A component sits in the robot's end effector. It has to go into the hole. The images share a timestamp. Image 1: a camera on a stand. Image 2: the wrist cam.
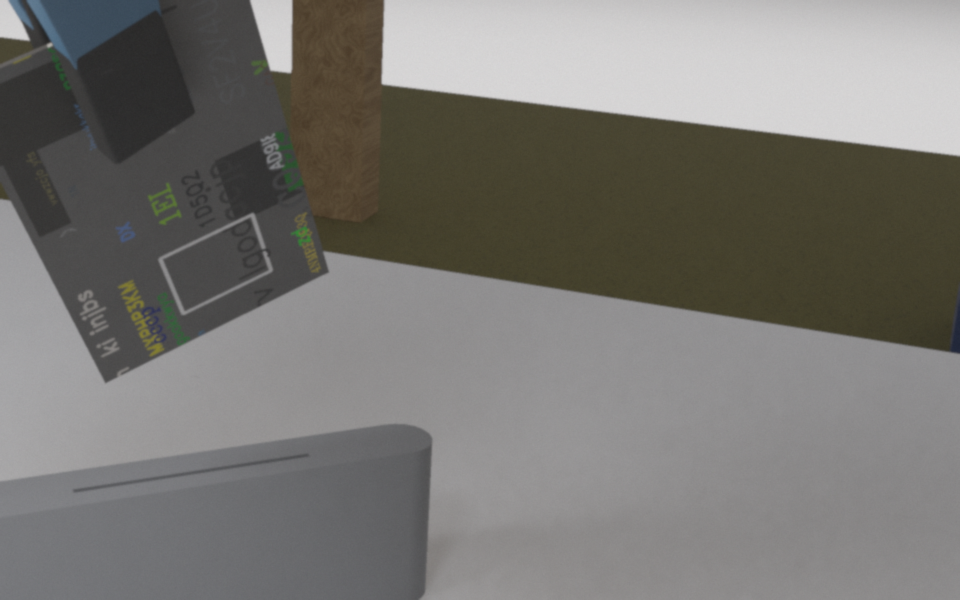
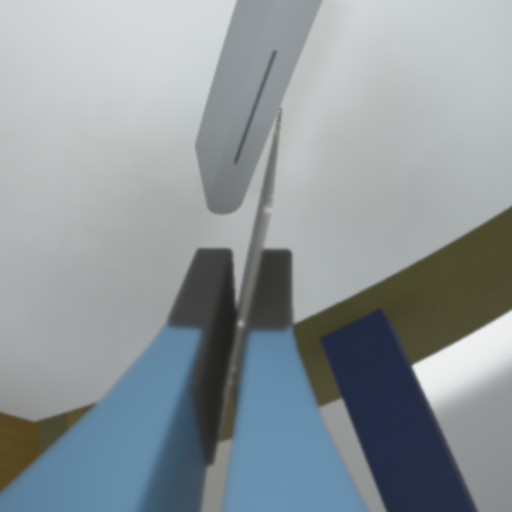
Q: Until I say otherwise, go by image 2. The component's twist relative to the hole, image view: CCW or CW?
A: CCW
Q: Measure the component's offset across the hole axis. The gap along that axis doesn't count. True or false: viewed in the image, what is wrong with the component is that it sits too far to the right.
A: False
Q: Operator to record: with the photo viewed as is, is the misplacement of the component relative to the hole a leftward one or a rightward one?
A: Leftward
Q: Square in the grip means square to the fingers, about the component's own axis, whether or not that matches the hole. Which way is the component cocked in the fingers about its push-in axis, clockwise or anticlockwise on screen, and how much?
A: clockwise, 13°
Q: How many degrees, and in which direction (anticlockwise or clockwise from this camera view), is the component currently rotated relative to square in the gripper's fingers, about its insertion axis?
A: 13°, clockwise
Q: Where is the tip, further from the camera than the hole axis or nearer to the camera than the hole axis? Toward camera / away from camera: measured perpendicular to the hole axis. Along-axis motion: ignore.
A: Further
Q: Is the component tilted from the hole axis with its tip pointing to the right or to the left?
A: Right
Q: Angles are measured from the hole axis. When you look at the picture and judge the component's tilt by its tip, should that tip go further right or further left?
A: The tip should go further left.
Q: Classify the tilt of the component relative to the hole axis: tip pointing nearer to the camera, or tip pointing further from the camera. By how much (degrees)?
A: 32 deg further
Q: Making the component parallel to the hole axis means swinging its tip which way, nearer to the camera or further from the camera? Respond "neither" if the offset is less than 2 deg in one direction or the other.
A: Nearer
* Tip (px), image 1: (218, 325)
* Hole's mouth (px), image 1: (195, 472)
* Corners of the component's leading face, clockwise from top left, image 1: (110, 378), (322, 273), (323, 275), (111, 381)
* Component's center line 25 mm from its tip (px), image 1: (189, 251)
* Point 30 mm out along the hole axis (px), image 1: (193, 349)
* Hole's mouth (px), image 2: (253, 112)
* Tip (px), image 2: (263, 187)
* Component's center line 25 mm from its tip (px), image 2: (257, 216)
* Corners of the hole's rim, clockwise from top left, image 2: (272, 51), (276, 52), (236, 163), (233, 163)
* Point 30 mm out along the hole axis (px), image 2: (273, 164)
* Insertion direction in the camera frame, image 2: [-0.28, -0.67, 0.69]
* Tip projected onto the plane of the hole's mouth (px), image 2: (240, 120)
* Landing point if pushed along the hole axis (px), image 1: (219, 476)
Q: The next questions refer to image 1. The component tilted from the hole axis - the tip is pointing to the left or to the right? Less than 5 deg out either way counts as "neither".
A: Right
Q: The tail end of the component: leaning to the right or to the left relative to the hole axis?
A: Left
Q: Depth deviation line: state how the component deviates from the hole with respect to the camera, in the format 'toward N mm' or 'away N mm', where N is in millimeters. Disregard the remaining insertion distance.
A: toward 2 mm
